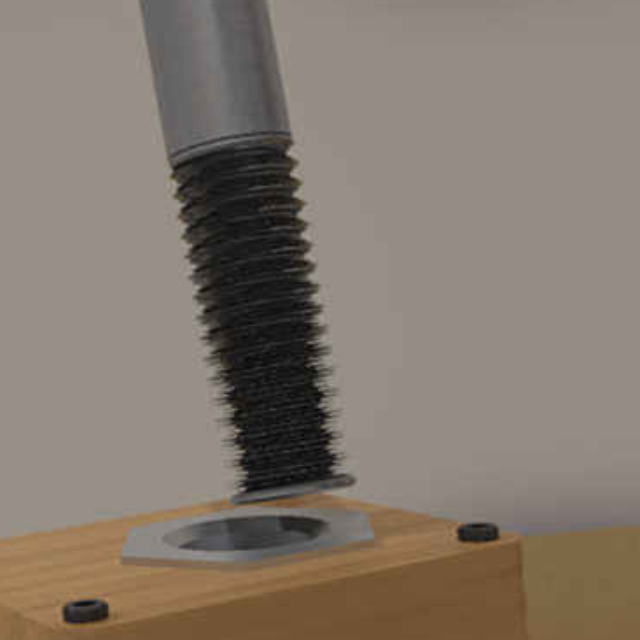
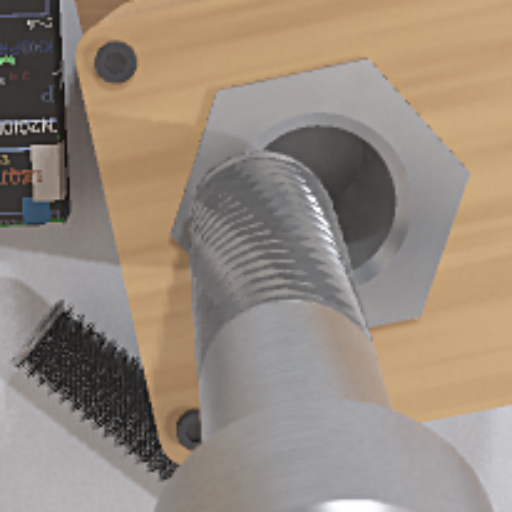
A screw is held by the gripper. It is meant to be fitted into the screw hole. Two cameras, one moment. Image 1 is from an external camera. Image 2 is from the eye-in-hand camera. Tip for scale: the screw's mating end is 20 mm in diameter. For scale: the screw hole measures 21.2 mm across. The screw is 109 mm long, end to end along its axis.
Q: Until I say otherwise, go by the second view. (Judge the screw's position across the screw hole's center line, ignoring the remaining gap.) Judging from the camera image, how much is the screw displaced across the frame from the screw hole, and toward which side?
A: 8.2 mm toward the left
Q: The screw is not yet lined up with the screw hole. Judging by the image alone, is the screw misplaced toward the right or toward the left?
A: Toward the left
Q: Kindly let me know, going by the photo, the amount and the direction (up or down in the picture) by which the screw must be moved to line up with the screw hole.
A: Up, 1.3 mm
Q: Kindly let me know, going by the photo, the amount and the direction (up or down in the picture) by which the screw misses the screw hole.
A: Down, 1.3 mm
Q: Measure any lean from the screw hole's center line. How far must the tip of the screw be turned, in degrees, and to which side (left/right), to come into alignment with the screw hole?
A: 3 degrees, right
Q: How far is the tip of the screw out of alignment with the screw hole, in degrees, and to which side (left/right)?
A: 3 degrees, left
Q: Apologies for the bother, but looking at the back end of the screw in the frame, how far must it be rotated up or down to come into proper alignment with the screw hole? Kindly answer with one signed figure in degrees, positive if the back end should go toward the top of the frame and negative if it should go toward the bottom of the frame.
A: +10°
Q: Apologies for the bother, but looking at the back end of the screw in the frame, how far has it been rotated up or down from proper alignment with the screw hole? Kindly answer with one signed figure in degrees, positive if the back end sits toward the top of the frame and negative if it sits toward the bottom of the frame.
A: -10°
